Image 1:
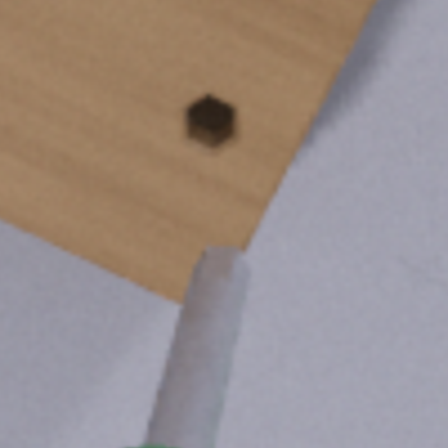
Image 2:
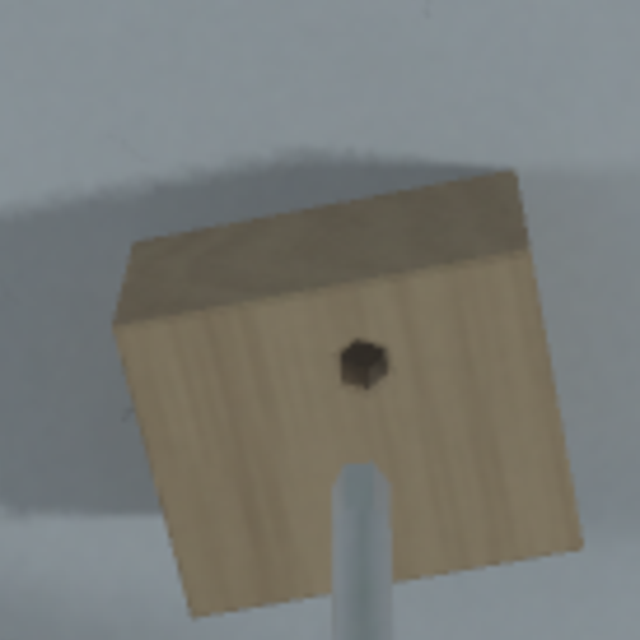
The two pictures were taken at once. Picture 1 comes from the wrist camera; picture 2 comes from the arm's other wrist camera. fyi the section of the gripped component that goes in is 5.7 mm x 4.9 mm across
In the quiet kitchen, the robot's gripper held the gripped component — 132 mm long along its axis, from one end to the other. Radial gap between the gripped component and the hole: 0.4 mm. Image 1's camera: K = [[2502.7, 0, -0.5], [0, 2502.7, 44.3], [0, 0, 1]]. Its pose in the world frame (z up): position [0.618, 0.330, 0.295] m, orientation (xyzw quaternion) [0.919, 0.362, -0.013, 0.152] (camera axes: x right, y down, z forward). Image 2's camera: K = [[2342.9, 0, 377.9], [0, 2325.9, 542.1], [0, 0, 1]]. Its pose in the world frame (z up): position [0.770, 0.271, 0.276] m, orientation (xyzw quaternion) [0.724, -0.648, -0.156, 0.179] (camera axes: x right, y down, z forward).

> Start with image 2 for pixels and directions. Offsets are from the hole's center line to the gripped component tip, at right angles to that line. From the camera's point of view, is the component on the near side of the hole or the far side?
The near side.

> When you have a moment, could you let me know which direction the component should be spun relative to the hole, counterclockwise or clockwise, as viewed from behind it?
Clockwise

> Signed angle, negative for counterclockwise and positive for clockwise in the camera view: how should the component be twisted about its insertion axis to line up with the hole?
24°

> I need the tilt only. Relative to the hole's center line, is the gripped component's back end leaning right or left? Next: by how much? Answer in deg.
0°

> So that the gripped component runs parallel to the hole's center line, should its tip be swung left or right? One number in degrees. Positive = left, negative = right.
0

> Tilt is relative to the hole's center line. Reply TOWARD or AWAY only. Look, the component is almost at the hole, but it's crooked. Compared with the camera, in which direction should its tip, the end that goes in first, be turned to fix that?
AWAY

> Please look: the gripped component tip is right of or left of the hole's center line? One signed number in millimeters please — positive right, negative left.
-0.2

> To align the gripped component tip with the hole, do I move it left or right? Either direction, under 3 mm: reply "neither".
neither

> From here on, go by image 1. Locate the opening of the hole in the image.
(209, 124)

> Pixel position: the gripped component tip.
(222, 269)

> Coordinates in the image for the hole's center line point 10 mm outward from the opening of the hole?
(204, 151)

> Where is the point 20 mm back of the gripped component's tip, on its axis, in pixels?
(203, 345)

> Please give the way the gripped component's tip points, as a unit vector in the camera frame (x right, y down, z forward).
[0.17, -0.25, 0.95]

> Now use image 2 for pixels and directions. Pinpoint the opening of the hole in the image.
(362, 366)

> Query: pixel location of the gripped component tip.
(361, 483)

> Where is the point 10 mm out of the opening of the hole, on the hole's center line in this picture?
(362, 402)

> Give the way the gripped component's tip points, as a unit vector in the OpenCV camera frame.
[-0.01, -0.49, 0.87]

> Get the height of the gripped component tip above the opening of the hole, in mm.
39.0

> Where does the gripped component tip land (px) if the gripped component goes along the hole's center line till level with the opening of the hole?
(360, 334)

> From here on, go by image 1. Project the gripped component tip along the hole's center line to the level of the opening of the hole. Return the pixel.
(239, 144)

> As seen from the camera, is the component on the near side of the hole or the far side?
far

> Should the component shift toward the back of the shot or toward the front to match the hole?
Toward the front
